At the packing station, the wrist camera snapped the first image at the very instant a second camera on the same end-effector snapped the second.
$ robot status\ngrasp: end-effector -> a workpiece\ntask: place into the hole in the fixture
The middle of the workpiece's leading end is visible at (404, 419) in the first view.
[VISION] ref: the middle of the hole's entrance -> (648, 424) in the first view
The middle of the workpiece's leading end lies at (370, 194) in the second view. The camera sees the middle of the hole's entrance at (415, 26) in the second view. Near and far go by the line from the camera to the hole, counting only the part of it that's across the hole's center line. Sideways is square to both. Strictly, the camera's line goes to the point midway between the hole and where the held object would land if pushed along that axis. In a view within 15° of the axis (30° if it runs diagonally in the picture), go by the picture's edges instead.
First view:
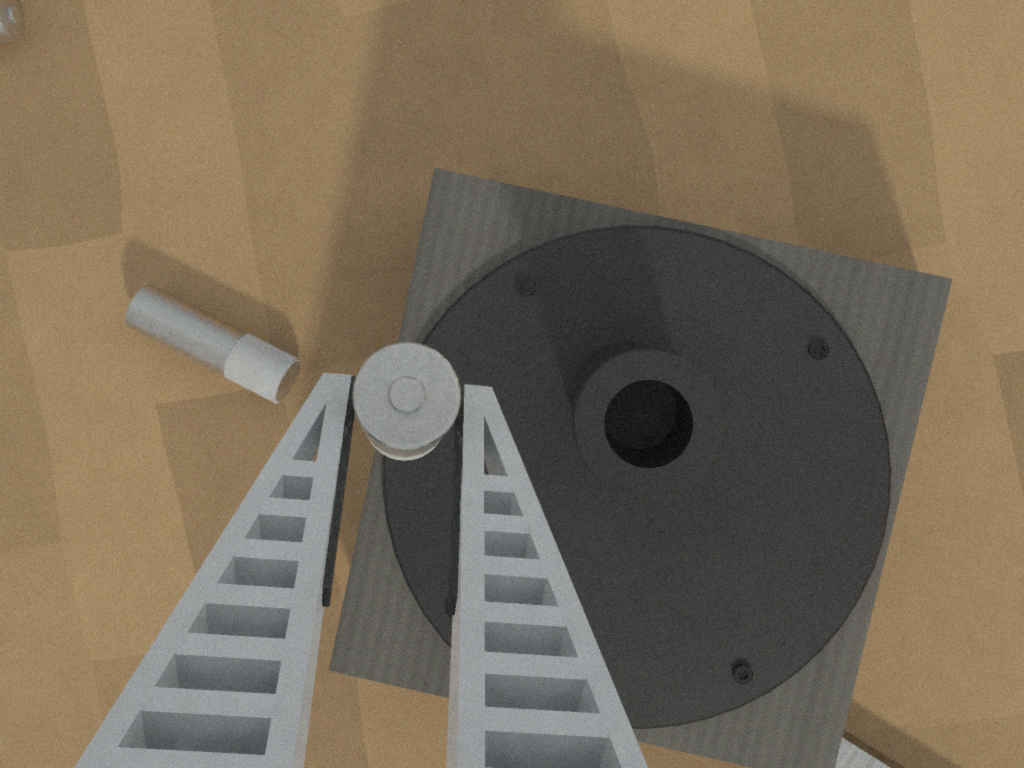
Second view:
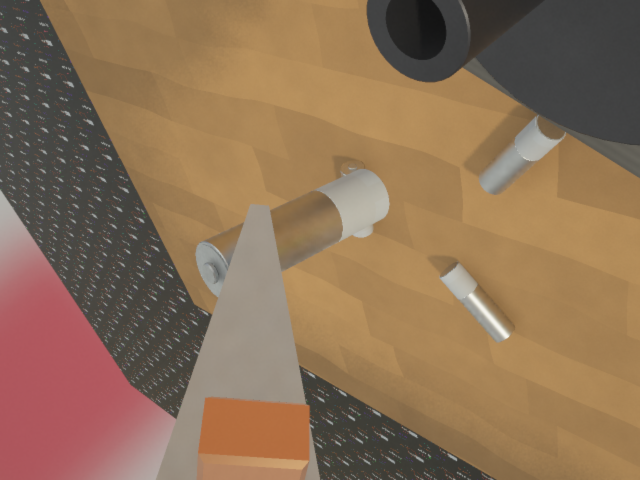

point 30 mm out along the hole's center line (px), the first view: (662, 441)
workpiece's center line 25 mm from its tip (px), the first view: (405, 409)
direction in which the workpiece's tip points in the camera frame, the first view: [-0.10, 0.09, 0.99]
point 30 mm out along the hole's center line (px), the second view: (333, 84)
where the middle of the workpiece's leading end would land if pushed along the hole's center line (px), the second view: (396, 171)
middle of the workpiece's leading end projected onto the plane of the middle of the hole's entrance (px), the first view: (413, 413)
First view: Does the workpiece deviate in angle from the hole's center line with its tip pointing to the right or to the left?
left
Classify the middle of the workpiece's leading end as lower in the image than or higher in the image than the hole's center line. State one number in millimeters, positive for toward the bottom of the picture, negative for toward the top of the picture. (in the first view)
-2
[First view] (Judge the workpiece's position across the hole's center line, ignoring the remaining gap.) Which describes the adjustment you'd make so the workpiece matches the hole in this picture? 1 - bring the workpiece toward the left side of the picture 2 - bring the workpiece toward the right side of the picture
2
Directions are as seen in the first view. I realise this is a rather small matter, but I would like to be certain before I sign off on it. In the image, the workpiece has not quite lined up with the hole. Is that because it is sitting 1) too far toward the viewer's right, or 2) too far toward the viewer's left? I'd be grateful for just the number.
2
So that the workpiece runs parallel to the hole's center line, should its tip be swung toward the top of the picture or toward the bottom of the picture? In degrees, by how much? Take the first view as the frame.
up, 9°
